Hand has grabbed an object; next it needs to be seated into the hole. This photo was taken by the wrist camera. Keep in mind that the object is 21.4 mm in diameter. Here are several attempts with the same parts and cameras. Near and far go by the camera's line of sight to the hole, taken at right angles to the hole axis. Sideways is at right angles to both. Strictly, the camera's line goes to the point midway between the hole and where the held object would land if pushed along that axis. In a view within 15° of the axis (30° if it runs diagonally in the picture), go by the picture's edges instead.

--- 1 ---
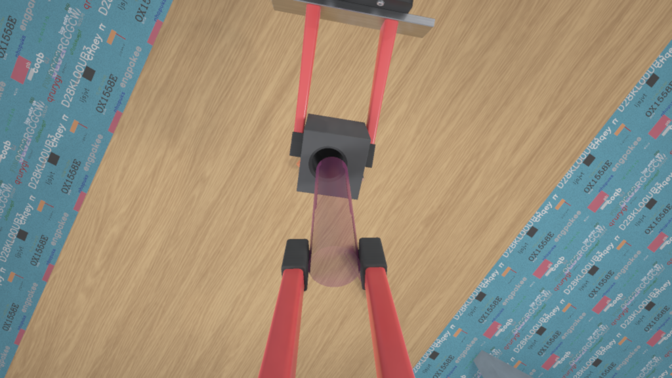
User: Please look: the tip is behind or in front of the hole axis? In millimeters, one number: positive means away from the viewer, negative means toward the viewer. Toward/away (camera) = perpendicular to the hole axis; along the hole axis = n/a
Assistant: 1.6

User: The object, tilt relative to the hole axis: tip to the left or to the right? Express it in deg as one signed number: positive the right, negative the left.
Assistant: -0.2

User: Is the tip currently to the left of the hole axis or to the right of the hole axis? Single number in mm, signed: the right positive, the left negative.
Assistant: 2.7

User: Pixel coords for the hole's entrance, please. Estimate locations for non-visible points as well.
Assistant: (328, 164)

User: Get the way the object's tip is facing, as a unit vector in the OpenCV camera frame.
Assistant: [-0.02, -0.45, 0.89]

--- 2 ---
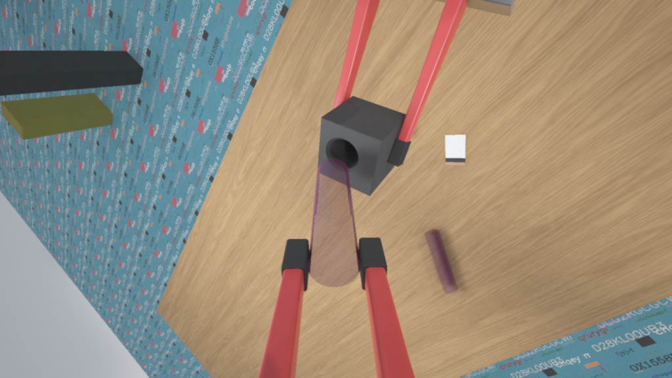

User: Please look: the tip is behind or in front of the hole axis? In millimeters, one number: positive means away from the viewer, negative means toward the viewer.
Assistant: 4.9

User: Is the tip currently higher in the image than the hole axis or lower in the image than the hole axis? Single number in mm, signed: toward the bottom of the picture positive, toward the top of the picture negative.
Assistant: 4.1

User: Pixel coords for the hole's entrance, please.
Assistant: (342, 155)

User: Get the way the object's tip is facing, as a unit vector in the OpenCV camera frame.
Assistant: [-0.02, -0.44, 0.90]

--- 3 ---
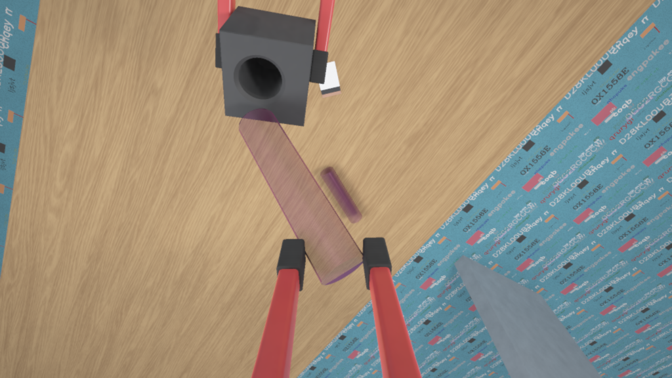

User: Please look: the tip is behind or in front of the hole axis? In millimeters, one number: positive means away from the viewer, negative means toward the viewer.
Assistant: 21.5

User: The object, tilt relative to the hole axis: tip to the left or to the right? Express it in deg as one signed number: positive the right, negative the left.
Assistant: -31.8

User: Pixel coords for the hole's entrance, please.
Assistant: (259, 81)

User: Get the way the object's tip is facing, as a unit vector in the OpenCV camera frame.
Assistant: [-0.49, -0.74, 0.46]

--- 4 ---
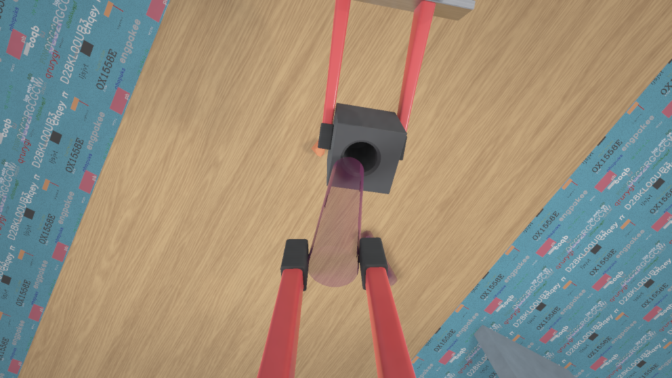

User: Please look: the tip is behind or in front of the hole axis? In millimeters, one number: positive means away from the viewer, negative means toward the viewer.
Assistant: 6.5

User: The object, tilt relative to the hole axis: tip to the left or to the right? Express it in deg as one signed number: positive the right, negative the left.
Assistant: 5.9

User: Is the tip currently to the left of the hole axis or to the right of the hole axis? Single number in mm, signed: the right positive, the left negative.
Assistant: -9.5

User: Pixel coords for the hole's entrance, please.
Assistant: (360, 159)

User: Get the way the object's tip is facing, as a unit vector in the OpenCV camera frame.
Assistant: [0.10, -0.45, 0.89]

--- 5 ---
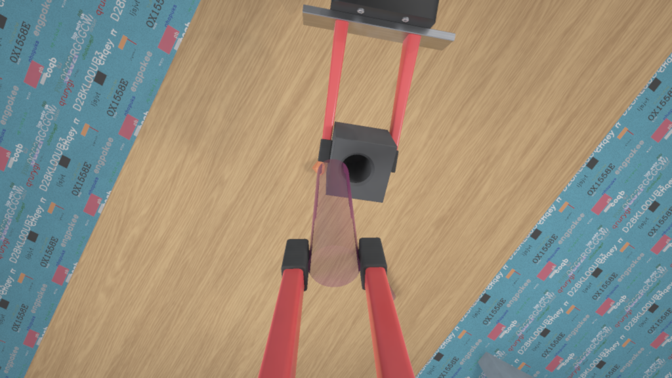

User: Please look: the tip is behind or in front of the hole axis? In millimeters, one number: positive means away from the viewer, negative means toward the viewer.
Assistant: -7.9

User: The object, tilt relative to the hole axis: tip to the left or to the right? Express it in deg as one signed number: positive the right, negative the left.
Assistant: 0.0

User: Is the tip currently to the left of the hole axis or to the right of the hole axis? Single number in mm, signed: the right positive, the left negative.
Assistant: -16.9

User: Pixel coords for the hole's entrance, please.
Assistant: (356, 170)

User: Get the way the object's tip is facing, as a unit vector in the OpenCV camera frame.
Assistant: [-0.01, -0.44, 0.90]

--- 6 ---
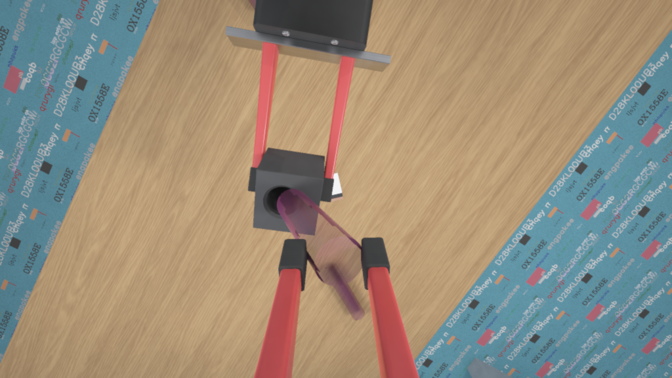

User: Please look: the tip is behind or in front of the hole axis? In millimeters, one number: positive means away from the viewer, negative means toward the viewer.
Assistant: -3.4

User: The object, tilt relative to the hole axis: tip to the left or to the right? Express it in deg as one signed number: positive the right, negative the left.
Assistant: -13.5

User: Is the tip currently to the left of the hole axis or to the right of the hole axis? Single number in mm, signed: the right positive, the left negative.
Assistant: 6.7

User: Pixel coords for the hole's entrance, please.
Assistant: (282, 202)

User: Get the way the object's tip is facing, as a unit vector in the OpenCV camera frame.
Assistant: [-0.32, -0.20, 0.93]

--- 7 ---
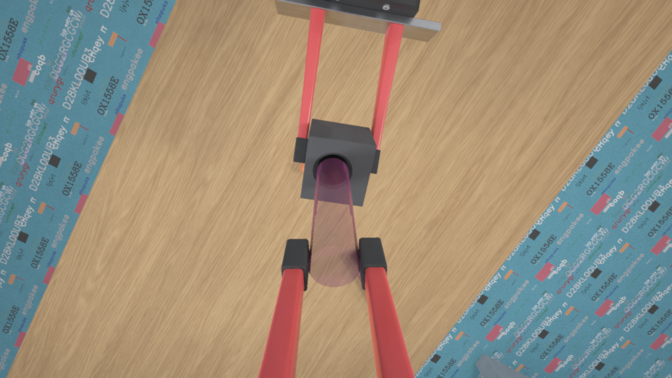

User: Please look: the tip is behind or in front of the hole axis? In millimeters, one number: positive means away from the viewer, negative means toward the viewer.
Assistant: 0.0

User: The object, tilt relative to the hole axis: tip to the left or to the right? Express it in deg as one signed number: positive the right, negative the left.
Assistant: 0.0

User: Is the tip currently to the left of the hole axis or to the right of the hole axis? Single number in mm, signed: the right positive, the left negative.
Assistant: 0.0

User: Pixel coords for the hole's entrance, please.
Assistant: (332, 171)

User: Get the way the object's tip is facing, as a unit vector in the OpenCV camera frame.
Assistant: [-0.02, -0.44, 0.90]

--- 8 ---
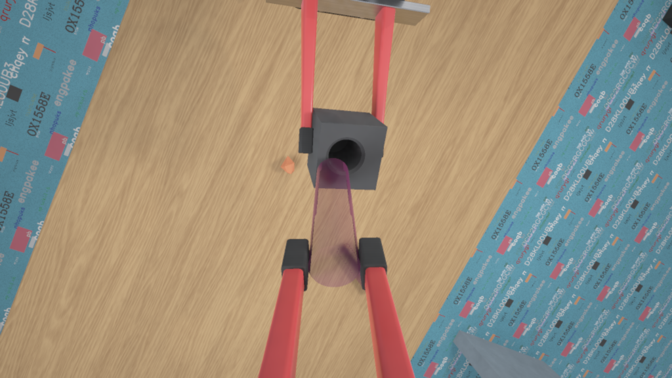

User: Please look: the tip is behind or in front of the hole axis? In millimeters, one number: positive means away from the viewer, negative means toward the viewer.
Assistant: 4.5

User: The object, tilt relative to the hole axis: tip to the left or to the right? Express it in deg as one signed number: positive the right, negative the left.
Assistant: 9.0

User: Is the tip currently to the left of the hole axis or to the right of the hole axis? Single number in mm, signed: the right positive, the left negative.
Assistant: -12.8

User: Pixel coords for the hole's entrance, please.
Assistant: (345, 156)

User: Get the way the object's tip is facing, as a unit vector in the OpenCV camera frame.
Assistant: [-0.02, -0.44, 0.90]
